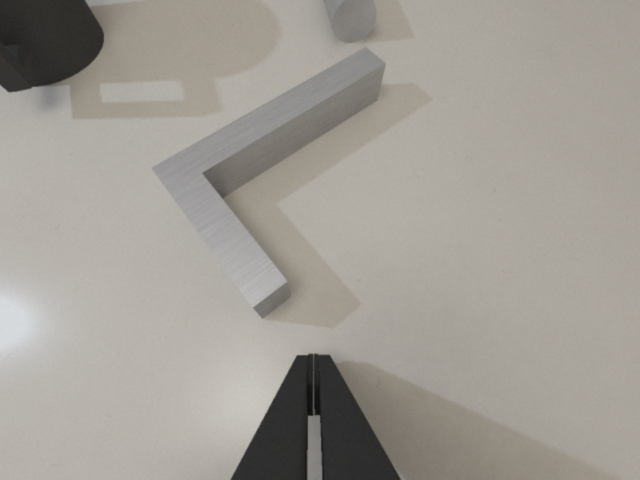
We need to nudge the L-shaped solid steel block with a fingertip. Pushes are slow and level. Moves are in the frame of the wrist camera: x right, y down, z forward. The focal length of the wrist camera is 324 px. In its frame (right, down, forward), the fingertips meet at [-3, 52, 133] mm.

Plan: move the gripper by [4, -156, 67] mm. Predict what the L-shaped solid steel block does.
It slides, and turns counterclockwise by about 20° (seen from above).

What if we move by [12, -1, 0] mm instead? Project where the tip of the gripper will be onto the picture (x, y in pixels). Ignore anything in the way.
[343, 364]

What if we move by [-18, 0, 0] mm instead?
[269, 367]
